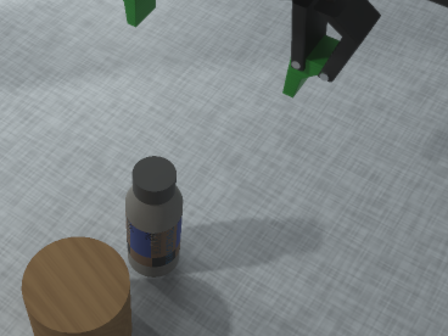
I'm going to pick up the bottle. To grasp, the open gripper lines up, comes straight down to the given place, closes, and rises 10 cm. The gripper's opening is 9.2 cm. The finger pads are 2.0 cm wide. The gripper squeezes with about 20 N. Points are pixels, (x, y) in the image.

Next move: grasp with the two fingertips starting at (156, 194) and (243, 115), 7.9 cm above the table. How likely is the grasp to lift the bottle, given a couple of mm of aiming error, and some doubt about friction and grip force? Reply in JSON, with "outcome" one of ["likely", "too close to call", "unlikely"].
{"outcome": "unlikely"}
